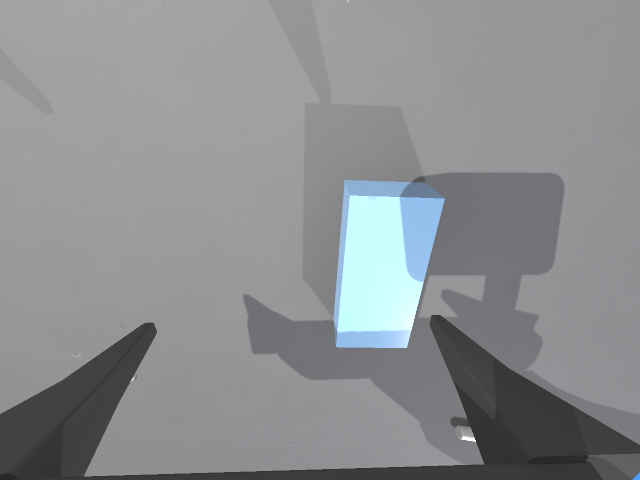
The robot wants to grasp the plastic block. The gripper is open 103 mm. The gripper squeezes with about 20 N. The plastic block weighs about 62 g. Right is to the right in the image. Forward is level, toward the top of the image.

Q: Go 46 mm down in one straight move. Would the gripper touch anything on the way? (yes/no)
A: yes
